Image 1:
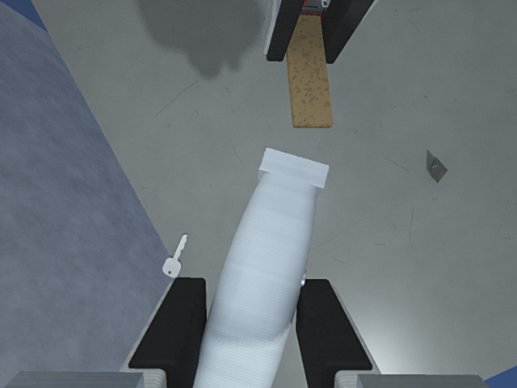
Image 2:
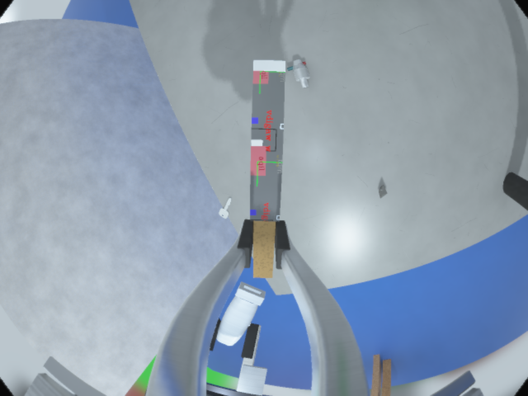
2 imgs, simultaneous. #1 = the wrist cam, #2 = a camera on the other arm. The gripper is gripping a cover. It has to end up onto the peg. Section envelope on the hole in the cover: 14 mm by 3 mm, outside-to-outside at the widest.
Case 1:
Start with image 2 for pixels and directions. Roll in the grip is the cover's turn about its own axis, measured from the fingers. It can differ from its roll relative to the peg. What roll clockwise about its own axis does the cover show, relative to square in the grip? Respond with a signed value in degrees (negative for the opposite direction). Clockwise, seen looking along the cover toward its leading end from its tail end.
0.6
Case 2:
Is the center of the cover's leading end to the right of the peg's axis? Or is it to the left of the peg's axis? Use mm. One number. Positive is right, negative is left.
-7.3
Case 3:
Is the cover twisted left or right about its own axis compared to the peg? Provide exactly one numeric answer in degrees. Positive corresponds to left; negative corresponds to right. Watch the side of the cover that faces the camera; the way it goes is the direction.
6.9
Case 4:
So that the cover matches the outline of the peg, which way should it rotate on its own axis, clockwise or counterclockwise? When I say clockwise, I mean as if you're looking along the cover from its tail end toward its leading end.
clockwise
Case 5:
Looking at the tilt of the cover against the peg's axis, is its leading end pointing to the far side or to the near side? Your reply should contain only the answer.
far side
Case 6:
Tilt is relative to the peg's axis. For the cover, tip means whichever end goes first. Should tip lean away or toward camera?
toward
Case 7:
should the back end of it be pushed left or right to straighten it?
right
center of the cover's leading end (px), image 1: (295, 162)
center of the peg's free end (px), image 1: (313, 127)
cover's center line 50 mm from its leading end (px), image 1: (249, 320)
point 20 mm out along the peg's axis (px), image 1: (319, 183)
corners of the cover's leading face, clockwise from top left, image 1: (266, 146), (330, 165), (322, 176), (264, 159)
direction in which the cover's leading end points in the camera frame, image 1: [0.30, -0.91, 0.30]
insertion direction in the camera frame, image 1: [-0.06, -0.98, 0.21]
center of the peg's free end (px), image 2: (262, 277)
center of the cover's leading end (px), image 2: (252, 289)
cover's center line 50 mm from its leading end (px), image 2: (232, 327)
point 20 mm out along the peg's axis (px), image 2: (262, 297)
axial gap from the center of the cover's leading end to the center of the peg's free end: 12.6 mm
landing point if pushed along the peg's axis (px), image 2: (252, 277)
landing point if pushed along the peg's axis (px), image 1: (292, 126)
